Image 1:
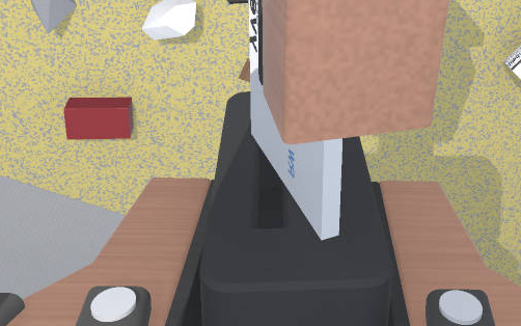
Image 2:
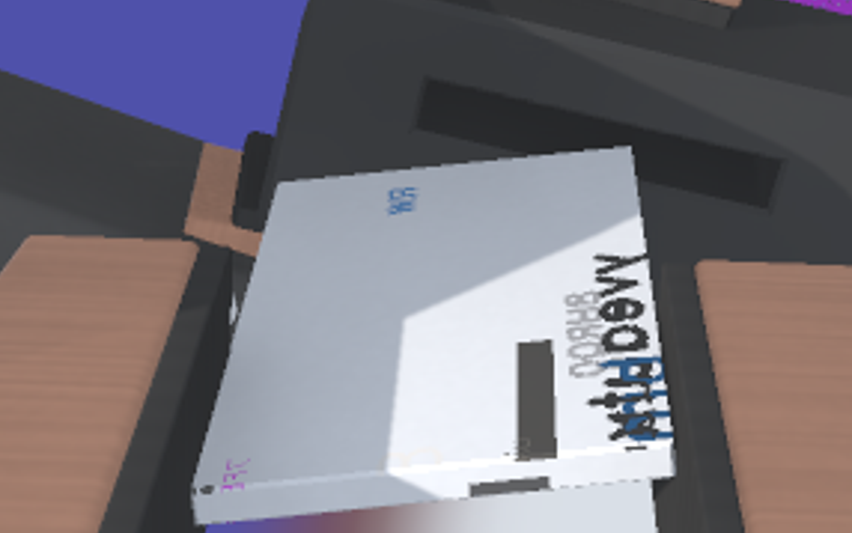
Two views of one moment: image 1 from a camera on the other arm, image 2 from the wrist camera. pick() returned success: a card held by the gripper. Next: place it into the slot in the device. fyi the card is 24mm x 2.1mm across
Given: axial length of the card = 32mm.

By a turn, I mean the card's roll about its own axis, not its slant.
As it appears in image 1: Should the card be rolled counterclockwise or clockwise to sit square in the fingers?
clockwise
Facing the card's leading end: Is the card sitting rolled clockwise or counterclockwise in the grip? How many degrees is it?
clockwise, 9°
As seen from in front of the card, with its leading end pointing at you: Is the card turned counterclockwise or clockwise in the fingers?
clockwise
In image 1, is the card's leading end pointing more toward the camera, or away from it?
away
